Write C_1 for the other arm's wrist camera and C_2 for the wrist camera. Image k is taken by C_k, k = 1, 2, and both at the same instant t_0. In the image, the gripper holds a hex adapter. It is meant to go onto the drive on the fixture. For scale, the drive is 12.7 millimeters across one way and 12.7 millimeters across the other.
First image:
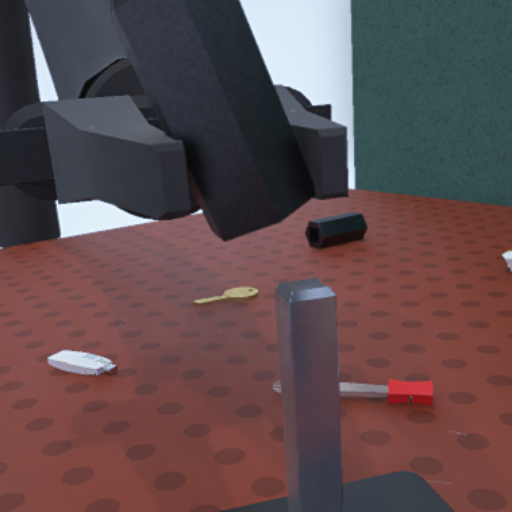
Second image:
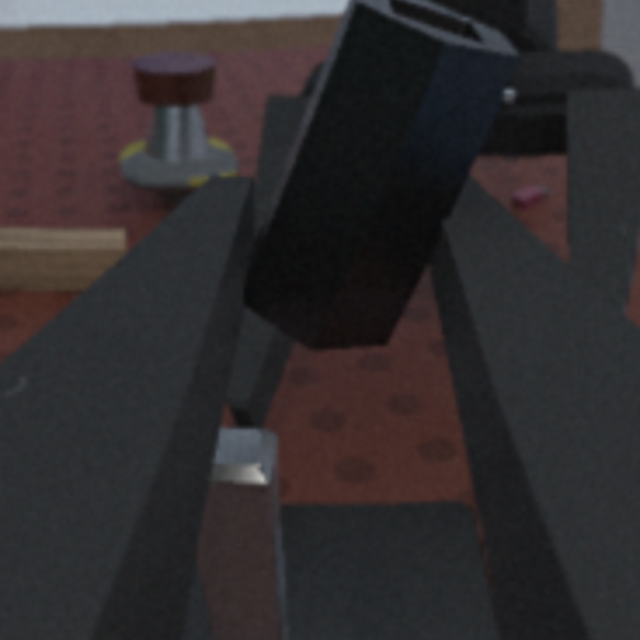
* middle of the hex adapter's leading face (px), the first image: (263, 214)

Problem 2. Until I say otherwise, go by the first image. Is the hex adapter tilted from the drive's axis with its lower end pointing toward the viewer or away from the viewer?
away

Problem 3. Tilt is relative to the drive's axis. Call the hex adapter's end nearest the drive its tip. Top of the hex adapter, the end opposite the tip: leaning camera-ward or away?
Camera-ward
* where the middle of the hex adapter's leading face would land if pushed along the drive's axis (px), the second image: (316, 405)
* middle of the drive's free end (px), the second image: (230, 445)
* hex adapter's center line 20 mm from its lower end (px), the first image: (225, 129)

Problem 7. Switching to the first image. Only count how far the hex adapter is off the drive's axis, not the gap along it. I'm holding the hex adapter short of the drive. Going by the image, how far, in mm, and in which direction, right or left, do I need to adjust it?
8.7 mm, right

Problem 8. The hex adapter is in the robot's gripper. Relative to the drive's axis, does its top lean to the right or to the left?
left

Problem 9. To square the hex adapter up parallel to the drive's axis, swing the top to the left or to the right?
right
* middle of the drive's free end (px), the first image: (304, 284)

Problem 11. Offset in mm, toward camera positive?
14.5 mm

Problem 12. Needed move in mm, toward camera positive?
-14.5 mm
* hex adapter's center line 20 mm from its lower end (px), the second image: (360, 197)

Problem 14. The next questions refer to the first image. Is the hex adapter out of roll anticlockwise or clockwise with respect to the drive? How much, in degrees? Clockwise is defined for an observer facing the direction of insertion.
0 degrees
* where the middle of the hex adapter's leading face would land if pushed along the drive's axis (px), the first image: (269, 304)
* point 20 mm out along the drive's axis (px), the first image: (300, 205)
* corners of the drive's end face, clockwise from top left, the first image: (278, 282), (316, 276), (331, 287), (291, 293)
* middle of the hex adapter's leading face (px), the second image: (314, 303)

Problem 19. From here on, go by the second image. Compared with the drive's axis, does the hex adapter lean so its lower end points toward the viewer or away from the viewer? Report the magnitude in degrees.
3 degrees away

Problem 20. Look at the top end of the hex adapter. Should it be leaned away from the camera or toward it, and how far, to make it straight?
Away from the camera, 3 degrees
